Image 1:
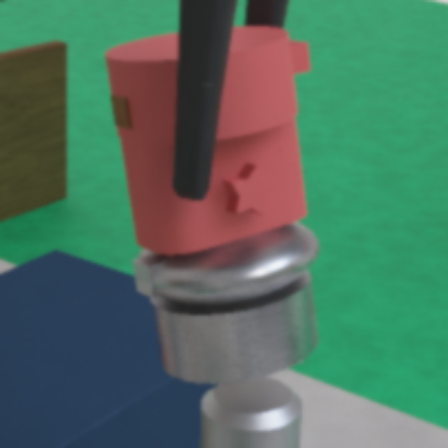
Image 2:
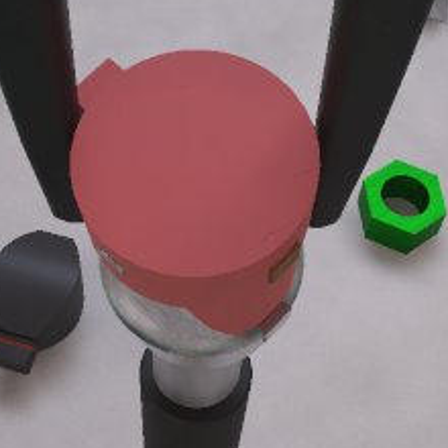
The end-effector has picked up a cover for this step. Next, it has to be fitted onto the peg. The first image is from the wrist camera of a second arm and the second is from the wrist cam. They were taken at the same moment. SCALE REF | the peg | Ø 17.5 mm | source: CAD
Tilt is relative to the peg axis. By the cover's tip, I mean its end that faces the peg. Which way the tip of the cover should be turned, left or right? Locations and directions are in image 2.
It should be turned to the left.
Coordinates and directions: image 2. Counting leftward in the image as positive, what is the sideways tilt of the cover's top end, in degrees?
2°
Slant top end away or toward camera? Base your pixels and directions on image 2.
away
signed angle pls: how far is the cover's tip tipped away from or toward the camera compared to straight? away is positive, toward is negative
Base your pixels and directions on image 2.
+11°
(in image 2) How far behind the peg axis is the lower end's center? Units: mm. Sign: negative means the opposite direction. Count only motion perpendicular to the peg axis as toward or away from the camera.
-2.5
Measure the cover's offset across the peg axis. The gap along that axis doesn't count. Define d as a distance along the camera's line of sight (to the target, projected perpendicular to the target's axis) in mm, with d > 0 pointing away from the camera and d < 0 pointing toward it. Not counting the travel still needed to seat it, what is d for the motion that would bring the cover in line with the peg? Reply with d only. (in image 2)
2.5
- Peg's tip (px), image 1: (253, 393)
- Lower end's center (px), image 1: (240, 351)
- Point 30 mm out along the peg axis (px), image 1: (261, 234)
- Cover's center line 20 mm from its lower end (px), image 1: (224, 240)
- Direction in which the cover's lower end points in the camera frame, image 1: [0.09, 0.96, 0.27]
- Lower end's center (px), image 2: (203, 290)
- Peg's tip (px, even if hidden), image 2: (201, 298)
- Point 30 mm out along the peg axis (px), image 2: (208, 205)
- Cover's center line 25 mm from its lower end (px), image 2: (200, 239)
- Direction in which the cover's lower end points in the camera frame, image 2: [0.00, 0.22, 0.98]
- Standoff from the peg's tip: 8.0 mm
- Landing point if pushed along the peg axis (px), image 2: (202, 311)
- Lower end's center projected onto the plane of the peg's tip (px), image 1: (238, 392)
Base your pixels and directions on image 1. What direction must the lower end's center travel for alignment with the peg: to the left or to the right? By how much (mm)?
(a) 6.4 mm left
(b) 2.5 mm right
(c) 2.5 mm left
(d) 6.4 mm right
b
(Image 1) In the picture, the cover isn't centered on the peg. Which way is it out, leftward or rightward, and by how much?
Leftward, 2.5 mm
